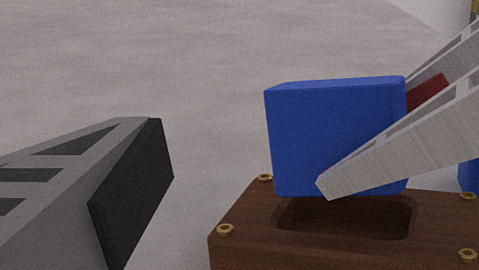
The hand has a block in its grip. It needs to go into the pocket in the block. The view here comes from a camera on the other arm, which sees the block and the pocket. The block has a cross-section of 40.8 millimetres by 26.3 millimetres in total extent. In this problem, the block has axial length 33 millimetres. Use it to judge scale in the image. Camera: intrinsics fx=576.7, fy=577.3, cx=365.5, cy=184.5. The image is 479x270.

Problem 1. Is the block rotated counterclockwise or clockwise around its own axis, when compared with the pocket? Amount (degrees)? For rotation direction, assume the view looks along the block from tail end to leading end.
0°
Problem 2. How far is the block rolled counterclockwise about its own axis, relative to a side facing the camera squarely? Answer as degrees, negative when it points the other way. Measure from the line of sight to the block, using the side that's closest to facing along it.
-13
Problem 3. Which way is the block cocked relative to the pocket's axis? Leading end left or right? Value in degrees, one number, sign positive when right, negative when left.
5
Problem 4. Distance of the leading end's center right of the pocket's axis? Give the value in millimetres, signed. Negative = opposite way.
-1
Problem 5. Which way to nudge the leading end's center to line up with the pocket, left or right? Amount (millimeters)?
right, 1 mm
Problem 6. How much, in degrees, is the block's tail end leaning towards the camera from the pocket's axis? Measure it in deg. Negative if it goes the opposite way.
-10
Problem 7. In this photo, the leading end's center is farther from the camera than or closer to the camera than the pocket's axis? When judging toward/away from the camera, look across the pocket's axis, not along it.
closer
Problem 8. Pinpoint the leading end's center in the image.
[344, 184]
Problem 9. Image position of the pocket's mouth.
[346, 211]
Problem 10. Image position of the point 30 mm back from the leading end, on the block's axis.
[336, 91]
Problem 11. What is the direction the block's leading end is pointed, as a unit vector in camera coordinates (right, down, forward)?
[0.07, 0.96, 0.27]
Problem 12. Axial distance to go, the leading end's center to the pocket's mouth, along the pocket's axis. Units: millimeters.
11 mm
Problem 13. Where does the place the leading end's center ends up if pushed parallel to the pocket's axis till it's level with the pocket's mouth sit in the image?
[344, 215]
